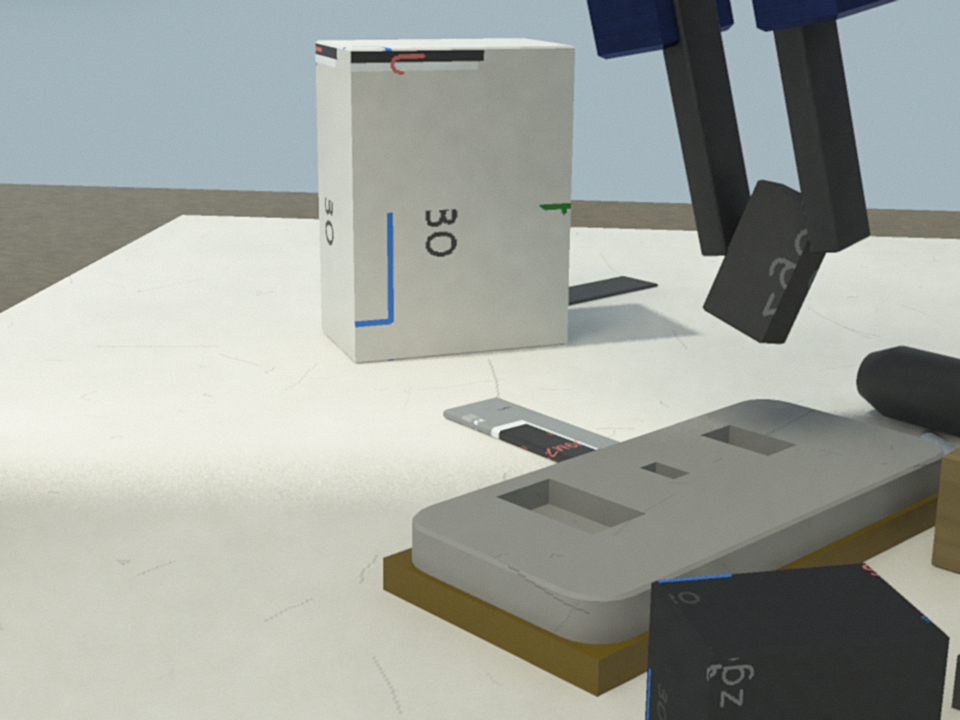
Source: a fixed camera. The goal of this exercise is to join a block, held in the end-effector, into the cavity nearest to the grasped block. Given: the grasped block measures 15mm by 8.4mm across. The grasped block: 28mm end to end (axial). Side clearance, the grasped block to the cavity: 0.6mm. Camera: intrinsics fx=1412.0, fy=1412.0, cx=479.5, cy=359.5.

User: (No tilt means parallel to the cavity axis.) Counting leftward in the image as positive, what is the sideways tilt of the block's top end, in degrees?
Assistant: -19.9°
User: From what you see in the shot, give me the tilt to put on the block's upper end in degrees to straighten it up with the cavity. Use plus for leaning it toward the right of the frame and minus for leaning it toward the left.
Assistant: -19.9°
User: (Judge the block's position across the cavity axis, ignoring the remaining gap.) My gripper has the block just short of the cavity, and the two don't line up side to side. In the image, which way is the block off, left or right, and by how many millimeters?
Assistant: Left, 3 mm
